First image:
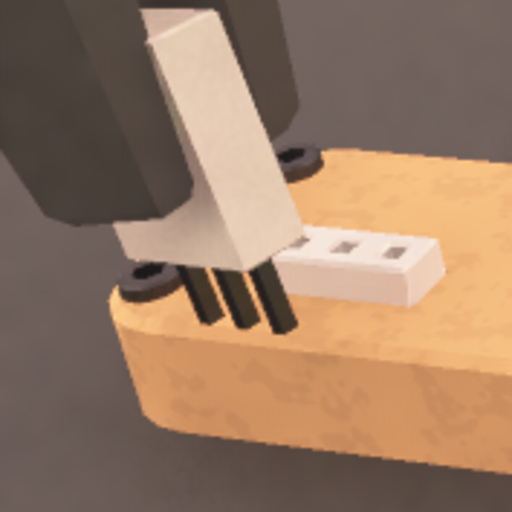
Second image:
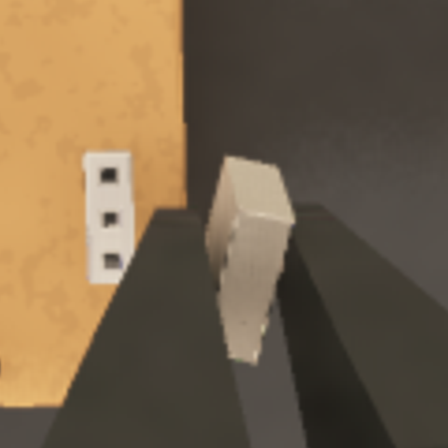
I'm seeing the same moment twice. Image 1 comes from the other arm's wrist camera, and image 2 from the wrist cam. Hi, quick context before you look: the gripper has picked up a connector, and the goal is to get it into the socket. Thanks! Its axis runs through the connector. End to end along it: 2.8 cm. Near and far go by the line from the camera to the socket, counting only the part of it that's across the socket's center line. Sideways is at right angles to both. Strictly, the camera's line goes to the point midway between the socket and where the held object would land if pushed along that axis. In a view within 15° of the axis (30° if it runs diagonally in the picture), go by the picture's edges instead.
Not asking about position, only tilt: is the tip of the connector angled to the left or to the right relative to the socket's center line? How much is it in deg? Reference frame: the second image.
right, 2°
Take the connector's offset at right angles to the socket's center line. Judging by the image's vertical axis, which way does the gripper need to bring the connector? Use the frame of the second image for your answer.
Down
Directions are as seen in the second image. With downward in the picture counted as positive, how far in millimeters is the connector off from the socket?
-1.4 mm
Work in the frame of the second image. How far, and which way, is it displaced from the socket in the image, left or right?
14.3 mm right
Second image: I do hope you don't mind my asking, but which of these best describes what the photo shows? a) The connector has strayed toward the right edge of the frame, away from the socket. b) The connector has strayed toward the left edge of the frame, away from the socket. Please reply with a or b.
a
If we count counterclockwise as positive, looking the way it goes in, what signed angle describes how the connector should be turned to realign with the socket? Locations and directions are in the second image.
15°
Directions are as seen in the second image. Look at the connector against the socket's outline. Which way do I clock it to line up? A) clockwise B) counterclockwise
B
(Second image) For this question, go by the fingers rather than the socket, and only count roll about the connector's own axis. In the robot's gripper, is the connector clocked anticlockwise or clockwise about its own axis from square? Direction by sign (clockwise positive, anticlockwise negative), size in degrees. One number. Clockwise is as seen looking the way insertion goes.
+15
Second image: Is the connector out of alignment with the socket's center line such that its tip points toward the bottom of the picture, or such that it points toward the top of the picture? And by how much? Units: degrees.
up, 10°
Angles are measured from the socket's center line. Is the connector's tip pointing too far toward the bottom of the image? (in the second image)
No
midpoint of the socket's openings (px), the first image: (344, 245)
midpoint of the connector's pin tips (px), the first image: (249, 325)
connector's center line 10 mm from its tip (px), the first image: (205, 220)
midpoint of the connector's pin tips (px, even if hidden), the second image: (230, 208)
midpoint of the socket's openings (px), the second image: (110, 219)
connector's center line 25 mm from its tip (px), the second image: (245, 278)
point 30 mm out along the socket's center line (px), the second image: (119, 256)
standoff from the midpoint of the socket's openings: 1.2 mm
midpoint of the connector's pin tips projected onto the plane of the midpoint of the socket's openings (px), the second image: (229, 206)
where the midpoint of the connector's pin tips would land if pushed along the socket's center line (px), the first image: (252, 336)
